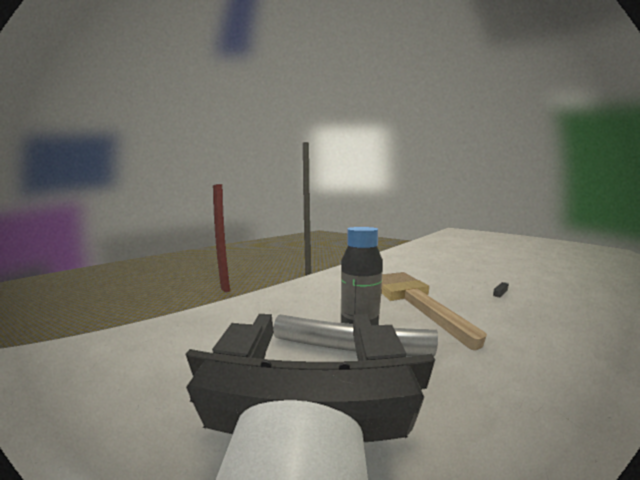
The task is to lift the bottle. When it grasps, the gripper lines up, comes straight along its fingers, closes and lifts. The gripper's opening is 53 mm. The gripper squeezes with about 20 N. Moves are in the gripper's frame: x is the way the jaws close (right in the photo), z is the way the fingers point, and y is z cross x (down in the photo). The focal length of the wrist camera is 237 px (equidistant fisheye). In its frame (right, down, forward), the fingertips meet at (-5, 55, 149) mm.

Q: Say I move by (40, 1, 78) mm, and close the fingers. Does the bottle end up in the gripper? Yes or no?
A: Yes

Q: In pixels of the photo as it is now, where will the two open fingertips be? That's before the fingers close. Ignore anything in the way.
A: (331, 284) and (385, 283)
